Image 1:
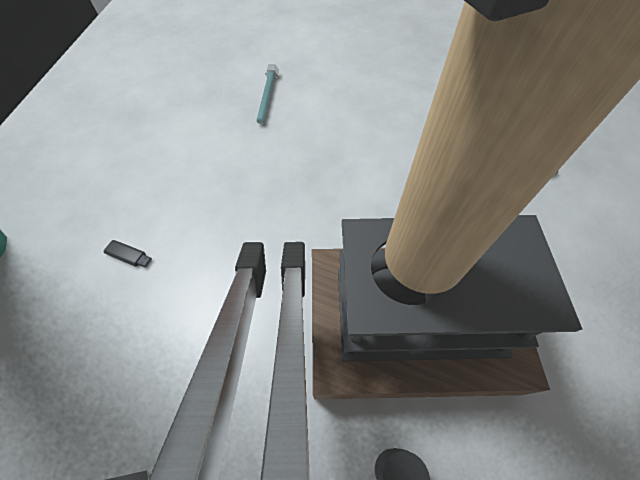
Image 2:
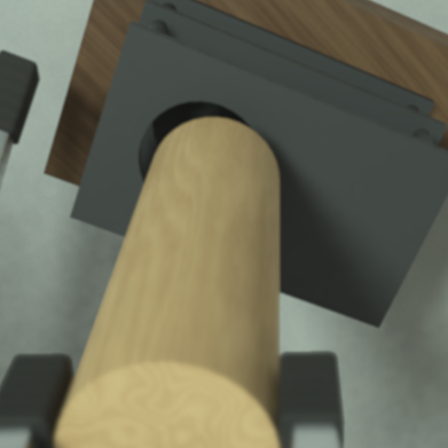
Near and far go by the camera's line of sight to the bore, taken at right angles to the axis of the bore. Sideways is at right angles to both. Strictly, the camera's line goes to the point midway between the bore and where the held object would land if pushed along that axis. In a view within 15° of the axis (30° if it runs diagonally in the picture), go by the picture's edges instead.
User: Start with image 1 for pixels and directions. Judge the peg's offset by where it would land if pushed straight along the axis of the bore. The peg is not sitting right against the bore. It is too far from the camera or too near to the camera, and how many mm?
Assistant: Too far from the camera, by 3 mm.
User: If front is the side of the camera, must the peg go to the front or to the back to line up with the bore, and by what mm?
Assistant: To the front, 3 mm.
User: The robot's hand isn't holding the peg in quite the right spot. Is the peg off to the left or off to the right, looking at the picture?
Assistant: It's off to the right.
